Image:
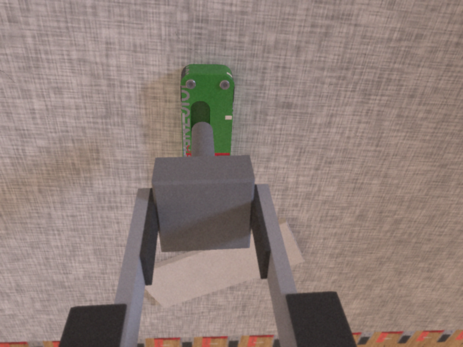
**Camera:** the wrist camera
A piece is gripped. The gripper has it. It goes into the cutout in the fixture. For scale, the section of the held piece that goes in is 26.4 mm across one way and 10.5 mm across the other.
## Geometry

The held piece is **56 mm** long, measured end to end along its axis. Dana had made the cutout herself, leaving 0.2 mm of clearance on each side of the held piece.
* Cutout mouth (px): (200,122)
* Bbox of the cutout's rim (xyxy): [190, 101, 210, 143]
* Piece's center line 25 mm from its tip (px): (203,172)
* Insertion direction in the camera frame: [-0.08, -0.59, 0.80]
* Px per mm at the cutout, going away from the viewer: 1.6
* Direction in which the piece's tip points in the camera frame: [-0.08, -0.59, 0.80]
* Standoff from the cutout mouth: 22.5 mm
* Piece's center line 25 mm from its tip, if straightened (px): (203,172)
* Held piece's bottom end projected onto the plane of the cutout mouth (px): (202,123)
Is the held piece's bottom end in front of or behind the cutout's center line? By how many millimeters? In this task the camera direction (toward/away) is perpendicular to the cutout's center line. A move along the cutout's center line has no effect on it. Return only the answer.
Behind, 0.2 mm
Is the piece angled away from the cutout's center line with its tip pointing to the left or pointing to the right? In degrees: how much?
0°
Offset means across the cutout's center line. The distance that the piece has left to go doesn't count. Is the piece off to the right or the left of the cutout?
It's off to the right.
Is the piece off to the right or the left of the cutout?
It's off to the right.
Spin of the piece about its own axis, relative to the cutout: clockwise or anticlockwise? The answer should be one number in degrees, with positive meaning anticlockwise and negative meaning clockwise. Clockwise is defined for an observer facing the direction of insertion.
+2
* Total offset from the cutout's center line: 1.0 mm
